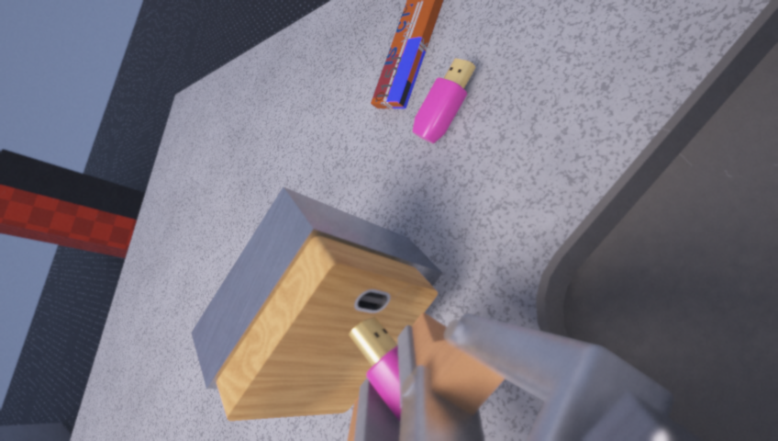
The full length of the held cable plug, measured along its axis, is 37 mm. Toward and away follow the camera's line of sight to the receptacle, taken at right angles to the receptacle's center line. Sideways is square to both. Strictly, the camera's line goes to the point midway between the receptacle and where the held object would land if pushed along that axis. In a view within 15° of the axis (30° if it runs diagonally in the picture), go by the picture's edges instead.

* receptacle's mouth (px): (372,301)
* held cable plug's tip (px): (362,325)
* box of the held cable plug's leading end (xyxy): [348, 316, 375, 334]
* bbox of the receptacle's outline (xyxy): [357, 291, 387, 310]
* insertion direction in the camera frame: [-0.51, -0.53, 0.67]
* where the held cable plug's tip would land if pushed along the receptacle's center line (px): (347,303)
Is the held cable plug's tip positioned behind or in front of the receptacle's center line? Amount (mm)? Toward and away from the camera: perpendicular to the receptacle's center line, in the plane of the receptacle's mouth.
6.6 mm in front
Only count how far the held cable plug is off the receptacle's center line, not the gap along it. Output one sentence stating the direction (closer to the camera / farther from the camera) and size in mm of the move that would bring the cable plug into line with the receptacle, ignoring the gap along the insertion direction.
Move it 6.6 mm farther from the camera.
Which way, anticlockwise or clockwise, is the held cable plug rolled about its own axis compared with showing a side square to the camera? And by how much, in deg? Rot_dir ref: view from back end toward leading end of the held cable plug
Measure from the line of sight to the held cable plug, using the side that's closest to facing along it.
29° anticlockwise
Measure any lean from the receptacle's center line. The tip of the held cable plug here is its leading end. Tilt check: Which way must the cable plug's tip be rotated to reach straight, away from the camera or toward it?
The tip must be rotated 23° away from the camera.
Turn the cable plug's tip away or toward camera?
away
